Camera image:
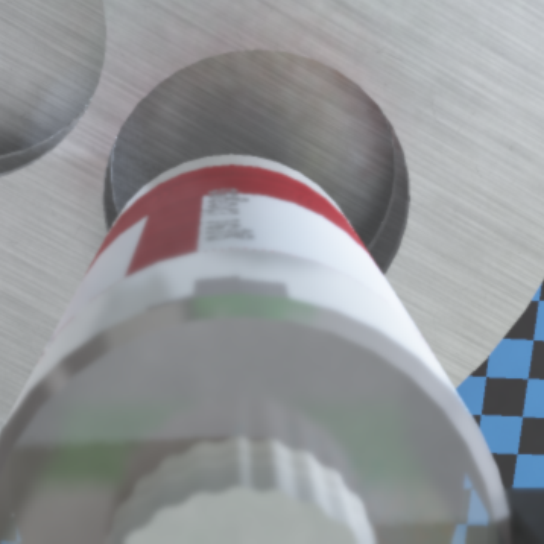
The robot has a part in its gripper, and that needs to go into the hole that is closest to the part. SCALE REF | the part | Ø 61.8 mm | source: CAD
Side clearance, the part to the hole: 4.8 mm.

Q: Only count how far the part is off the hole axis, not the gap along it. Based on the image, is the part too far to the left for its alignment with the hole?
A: Yes
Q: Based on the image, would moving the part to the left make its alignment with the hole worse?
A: Yes
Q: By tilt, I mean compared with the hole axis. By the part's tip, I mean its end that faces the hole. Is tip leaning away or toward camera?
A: away
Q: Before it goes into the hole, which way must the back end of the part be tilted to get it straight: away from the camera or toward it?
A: The back end must be tilted 9° away from the camera.
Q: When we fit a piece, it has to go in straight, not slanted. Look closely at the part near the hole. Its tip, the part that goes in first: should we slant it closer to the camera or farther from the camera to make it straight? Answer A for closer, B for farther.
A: A
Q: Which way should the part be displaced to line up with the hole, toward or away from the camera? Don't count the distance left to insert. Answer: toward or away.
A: toward
